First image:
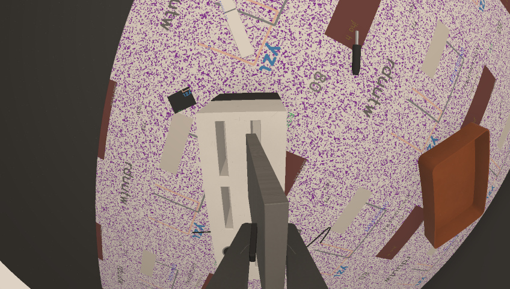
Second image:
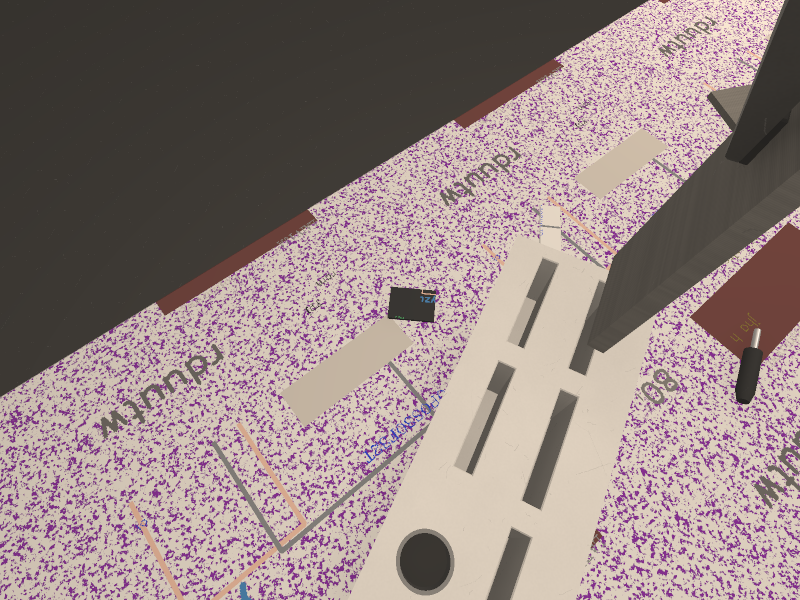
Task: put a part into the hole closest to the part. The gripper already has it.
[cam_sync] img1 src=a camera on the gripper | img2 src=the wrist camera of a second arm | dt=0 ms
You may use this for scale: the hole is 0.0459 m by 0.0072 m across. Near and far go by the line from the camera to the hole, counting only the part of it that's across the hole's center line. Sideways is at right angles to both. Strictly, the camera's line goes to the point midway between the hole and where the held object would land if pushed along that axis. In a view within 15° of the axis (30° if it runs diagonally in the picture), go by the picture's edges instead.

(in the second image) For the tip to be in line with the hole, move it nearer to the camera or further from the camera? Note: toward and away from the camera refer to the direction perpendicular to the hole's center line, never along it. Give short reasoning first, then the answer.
The second image: tip at [608, 302], hole at [592, 325]
The first image: tip at [251, 166], hole at [255, 149]
Let g be the gap along the axis, d the offset away from the second image's camera, and s the offset to the right in the second image
s ≈ -1.5 mm
In the second image it looks 10.5 mm out along the axis: 0.53 g + 0.85 d + 0.01 s = 10.5
In the first image it looks 11.3 mm out along the axis: 0.36 g - 0.9 d + 0.22 s = 11.3
Solving: g = 24.7 mm, d = -3.0 mm
Answer: Further
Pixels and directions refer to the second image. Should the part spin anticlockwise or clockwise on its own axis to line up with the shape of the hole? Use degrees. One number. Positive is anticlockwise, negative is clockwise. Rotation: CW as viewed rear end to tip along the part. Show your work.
Across its tip, its midline runs from [600, 298] to [616, 306]
Matched to the hole, that would run from [600, 298] to [616, 306]
So it's rolled about 0°
Answer: 0
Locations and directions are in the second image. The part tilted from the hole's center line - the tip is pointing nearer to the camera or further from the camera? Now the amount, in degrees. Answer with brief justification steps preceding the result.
If it were straight, the part would be seen about 35° from end-on
It's seen about 43° from end-on
Its rear end leans 43 - 35 = 8° further from the camera, so its tip points nearer to the camera
Answer: Nearer, 8°
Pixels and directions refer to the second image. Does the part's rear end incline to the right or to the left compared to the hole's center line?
Right
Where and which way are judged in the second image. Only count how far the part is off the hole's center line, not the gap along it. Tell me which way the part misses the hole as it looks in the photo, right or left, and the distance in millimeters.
Left, 1.5 millimeters
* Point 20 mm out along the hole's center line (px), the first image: [255, 160]
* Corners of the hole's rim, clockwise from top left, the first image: [250, 120], [260, 120], [261, 176], [252, 176]
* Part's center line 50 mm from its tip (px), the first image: [259, 200]
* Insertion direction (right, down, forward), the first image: [0.03, -0.34, 0.94]
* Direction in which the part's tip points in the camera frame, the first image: [-0.09, -0.23, 0.97]
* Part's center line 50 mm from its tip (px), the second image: [700, 218]
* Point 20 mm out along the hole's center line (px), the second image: [611, 304]
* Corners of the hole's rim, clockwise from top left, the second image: [599, 280], [615, 286], [585, 375], [568, 367]
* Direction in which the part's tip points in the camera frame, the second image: [-0.16, 0.49, 0.86]
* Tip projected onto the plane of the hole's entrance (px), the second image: [585, 327]
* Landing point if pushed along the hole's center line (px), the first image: [252, 152]
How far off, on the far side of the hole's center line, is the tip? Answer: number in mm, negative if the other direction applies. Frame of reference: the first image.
2.6
